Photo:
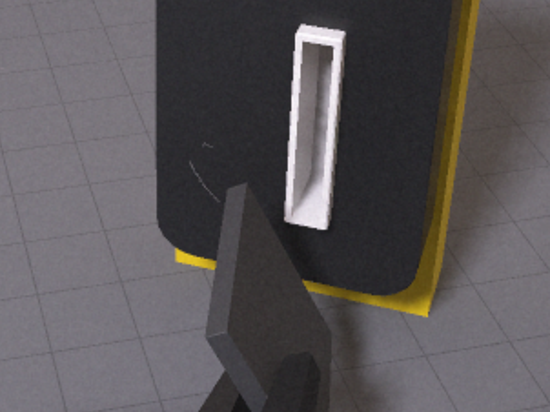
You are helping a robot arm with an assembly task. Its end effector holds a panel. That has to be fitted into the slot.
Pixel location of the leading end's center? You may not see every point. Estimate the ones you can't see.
(281, 263)
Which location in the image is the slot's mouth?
(311, 136)
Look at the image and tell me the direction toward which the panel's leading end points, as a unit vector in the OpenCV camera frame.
[0.14, -0.55, 0.82]
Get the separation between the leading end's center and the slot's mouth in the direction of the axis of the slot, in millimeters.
18 mm
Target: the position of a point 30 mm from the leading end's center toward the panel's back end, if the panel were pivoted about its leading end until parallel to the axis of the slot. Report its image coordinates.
(241, 356)
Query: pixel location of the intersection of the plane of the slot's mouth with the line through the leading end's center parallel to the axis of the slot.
(302, 212)
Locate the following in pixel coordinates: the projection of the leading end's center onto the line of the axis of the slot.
(289, 184)
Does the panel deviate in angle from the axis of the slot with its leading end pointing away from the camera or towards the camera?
away
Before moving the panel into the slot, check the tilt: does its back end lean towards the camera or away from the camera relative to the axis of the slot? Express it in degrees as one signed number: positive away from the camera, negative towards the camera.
-3.3
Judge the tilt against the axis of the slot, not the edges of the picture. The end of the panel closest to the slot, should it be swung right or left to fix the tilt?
It should be swung right.
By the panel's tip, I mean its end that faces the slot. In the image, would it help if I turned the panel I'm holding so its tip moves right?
Yes
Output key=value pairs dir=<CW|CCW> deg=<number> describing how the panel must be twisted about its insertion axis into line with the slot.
dir=CW deg=27.1
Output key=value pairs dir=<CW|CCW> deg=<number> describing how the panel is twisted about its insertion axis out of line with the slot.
dir=CCW deg=27.1
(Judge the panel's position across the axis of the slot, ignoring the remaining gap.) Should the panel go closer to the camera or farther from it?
Closer
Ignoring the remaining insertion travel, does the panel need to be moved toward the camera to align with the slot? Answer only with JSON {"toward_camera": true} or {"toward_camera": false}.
{"toward_camera": true}
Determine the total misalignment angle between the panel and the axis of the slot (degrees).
11.6°
